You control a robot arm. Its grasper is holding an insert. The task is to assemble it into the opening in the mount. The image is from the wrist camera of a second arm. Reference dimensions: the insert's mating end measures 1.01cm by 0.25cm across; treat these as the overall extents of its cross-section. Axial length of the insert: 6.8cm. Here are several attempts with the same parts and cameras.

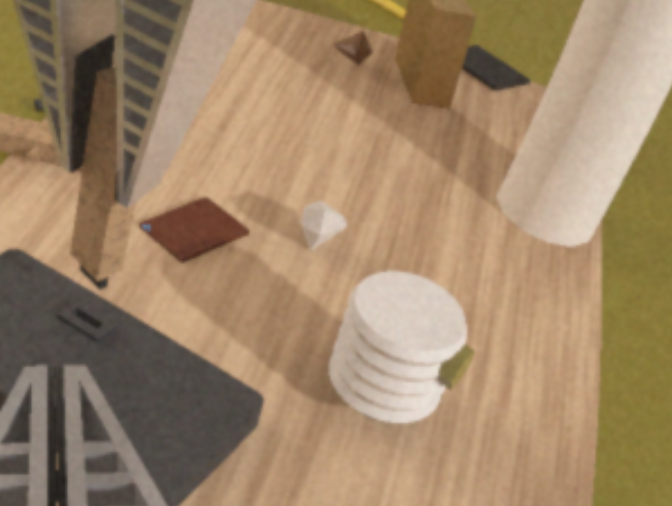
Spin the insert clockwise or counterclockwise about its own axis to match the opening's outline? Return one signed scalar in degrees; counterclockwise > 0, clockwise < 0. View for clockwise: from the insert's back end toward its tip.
12
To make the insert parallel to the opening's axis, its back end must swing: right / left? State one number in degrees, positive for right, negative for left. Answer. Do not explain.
-5
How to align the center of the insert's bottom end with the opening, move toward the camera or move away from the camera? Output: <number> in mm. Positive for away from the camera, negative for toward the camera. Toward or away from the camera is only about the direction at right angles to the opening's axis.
-1.3
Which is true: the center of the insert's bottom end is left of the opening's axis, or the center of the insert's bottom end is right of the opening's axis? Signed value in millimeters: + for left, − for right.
-1.2
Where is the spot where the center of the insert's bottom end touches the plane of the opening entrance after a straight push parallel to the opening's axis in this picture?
[91, 315]
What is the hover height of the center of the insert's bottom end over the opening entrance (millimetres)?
14.5 mm

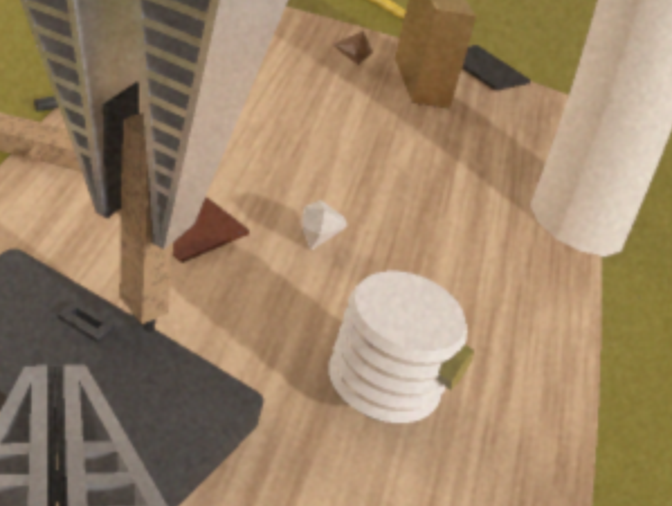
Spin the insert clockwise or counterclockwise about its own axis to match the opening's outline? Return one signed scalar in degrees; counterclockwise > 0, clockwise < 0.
21
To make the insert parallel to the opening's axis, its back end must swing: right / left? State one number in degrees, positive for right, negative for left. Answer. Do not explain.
3
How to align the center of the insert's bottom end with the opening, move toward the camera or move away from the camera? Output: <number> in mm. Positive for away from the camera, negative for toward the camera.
0.1
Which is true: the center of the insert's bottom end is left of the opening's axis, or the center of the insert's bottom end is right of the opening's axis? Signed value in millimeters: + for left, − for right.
-16.8
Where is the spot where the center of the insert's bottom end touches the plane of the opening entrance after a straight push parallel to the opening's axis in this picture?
[142, 322]
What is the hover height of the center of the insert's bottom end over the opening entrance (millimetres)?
0.3 mm

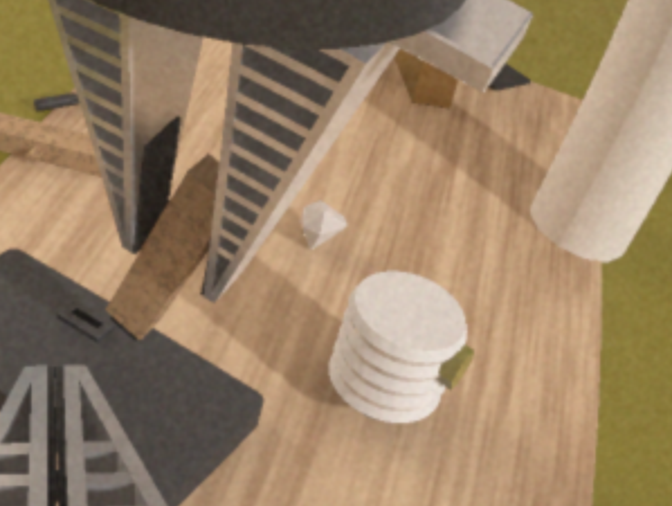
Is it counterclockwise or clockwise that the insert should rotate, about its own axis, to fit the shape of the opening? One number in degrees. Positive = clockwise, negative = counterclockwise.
4
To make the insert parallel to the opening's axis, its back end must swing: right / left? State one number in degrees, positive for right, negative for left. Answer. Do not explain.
-15
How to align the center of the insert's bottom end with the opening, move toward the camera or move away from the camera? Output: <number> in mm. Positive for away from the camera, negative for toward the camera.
12.3
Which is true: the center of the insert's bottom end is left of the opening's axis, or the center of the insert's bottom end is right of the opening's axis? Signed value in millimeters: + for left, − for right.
-11.2
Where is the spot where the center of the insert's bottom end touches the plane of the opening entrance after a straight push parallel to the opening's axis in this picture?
[122, 349]
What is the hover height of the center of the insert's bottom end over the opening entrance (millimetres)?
8.7 mm

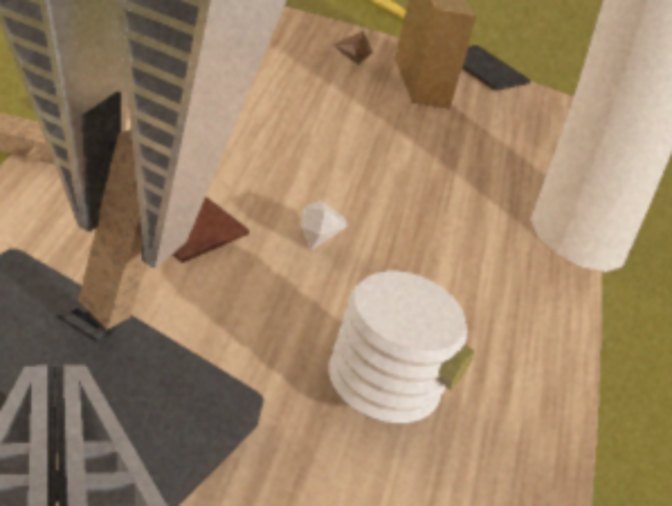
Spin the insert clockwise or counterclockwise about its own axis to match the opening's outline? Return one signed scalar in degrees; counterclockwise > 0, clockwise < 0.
8
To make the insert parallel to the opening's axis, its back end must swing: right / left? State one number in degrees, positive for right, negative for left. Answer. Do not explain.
-8
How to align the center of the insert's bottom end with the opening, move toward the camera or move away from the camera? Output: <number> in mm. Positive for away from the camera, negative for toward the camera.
5.4
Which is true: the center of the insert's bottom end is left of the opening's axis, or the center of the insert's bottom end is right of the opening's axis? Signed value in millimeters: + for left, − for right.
-4.0
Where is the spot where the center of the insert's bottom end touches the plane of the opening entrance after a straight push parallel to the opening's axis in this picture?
[99, 331]
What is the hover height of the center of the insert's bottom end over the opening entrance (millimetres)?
3.2 mm

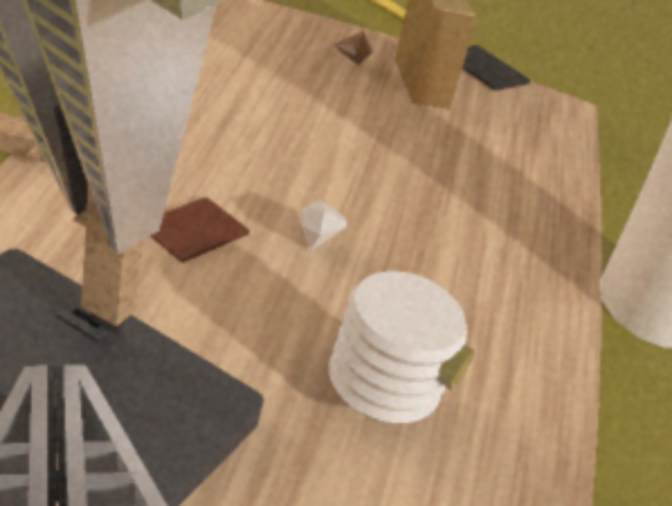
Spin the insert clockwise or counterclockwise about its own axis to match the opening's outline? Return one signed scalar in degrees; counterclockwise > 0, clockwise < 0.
-2
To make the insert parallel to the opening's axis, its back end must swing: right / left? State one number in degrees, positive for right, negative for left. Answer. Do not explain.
-1
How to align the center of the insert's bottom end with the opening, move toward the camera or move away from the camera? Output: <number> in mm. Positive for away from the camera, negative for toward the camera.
4.2
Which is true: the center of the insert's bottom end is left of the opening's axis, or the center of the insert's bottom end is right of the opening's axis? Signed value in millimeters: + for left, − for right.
-6.0
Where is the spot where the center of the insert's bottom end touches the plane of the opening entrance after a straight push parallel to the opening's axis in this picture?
[106, 328]
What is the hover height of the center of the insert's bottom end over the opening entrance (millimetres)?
1.4 mm

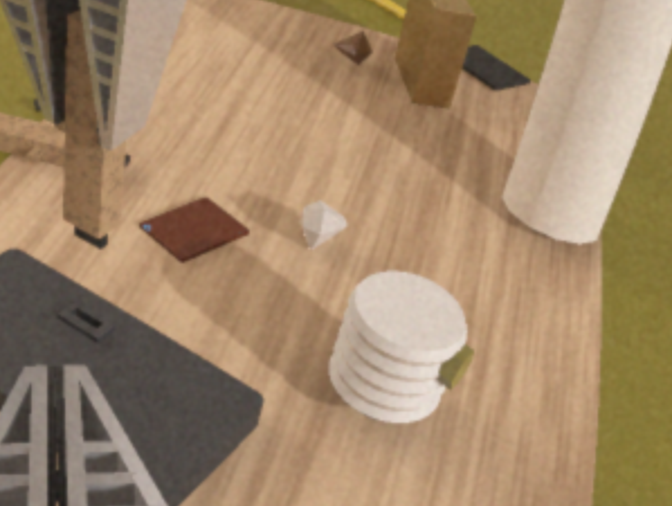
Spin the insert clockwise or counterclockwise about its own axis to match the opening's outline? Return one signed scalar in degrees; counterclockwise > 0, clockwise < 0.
0
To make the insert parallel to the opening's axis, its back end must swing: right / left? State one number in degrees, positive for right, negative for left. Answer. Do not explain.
0
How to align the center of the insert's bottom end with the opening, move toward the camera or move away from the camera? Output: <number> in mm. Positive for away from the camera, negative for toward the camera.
0.0
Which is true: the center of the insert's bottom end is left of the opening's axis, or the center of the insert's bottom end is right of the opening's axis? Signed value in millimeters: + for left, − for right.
0.0
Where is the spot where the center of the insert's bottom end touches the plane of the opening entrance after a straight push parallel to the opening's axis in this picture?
[86, 318]
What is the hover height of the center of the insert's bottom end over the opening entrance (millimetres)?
29.5 mm

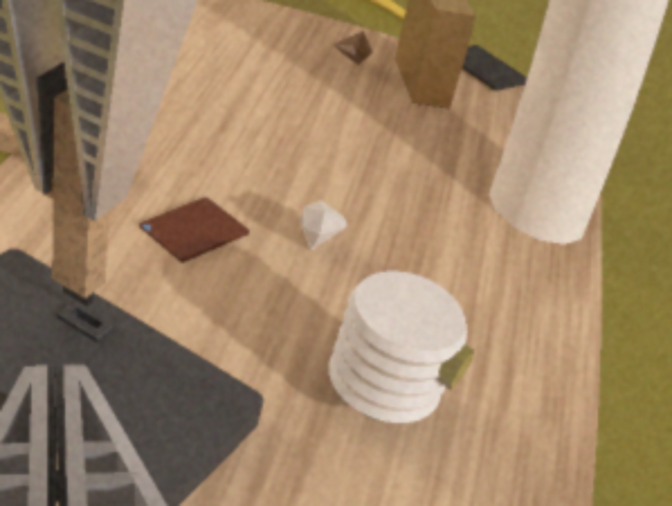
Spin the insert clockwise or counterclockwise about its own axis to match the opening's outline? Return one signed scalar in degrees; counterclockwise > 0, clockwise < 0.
0
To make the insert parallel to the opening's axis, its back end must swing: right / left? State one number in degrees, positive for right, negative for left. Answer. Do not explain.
0
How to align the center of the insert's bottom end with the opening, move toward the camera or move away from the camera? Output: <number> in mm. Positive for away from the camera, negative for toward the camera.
-4.4
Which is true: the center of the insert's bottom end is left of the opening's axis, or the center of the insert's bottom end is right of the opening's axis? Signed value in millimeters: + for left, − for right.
2.9
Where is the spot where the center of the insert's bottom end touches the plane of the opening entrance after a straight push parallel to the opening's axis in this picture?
[77, 307]
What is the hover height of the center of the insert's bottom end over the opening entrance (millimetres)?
4.1 mm

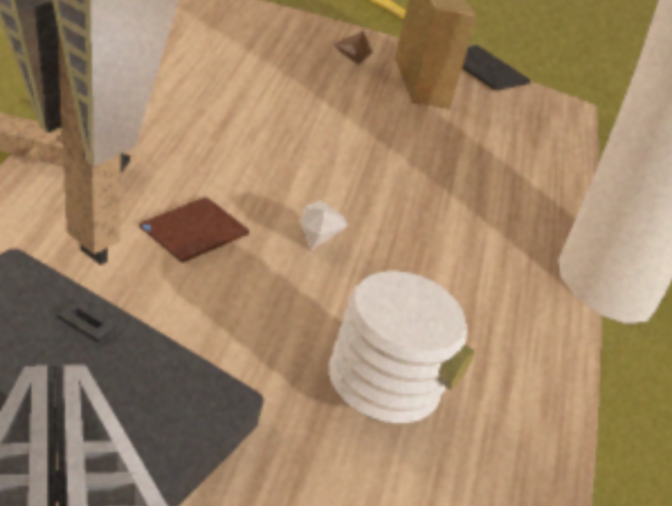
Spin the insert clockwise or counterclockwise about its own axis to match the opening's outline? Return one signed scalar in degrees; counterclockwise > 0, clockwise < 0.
12
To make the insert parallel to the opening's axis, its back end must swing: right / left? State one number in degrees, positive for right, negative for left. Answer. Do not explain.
3
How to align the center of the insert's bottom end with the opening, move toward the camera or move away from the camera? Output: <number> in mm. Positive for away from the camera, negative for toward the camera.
-1.5
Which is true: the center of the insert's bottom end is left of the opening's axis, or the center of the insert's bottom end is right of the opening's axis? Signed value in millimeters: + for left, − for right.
-1.0
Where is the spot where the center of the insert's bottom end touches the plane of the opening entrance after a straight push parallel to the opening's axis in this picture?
[90, 315]
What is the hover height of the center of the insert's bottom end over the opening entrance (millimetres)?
22.8 mm
